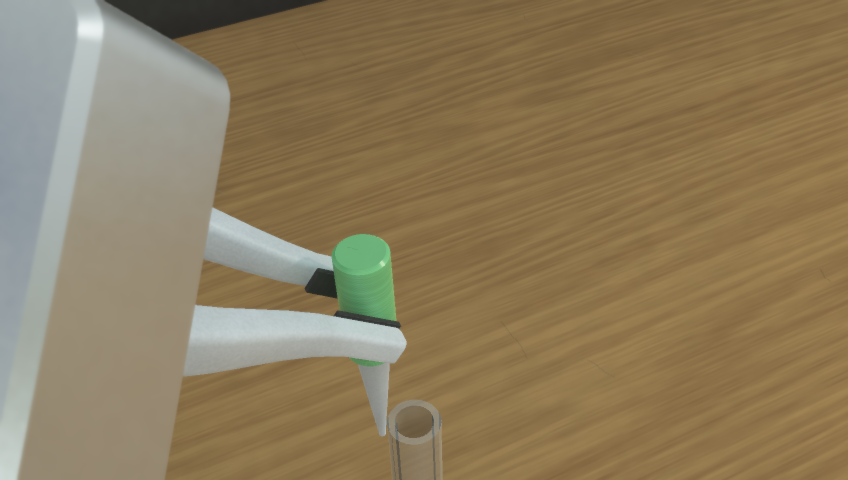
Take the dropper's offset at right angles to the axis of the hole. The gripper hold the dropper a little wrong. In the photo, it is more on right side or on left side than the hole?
Left side
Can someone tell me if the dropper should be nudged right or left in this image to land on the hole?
It should be nudged right.
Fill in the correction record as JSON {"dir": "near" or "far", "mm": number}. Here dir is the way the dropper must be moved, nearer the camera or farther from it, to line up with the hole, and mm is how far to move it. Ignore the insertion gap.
{"dir": "far", "mm": 4.0}
